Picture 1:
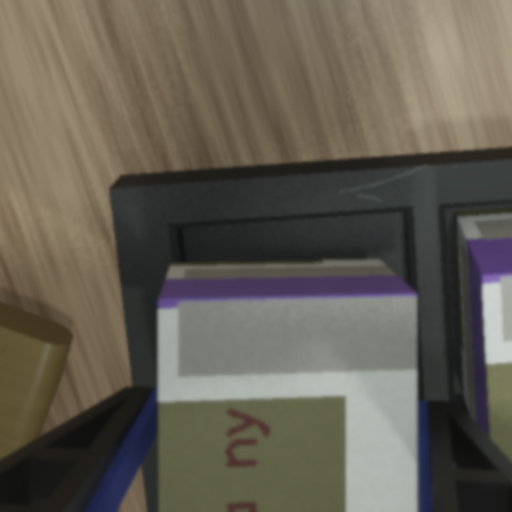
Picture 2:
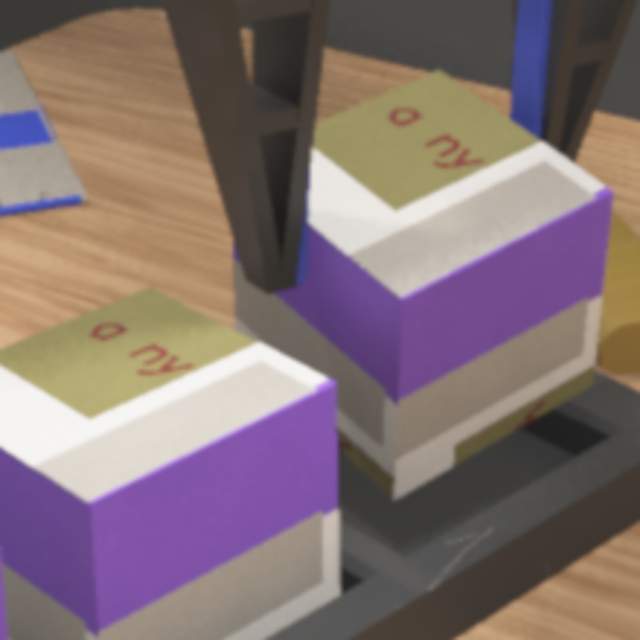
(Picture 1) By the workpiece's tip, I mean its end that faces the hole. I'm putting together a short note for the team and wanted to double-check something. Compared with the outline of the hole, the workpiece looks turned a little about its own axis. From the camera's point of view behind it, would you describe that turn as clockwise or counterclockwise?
Clockwise
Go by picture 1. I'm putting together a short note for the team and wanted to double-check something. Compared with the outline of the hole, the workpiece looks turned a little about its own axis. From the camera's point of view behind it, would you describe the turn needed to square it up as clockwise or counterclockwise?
Counterclockwise
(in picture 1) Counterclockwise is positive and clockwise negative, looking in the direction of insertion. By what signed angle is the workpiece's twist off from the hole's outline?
-5°
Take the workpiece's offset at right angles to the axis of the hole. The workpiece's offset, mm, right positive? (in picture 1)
-2.7 mm
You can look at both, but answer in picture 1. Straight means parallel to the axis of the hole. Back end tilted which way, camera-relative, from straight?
Toward the camera.
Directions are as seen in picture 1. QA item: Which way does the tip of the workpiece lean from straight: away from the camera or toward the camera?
The tip leans 12° away from the camera.
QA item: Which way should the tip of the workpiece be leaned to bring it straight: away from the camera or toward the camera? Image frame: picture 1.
The tip should be leaned 12° toward the camera.
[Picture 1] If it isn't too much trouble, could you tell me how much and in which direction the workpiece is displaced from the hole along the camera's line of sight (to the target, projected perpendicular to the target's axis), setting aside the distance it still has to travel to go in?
3.0 mm away from the camera
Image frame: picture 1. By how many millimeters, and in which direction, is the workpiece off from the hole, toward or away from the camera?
3.0 mm away from the camera
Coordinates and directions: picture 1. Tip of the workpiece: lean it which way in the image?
Right
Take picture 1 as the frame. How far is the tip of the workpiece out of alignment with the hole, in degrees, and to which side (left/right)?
5 degrees, left
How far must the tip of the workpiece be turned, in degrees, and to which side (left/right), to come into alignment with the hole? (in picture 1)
5 degrees, right
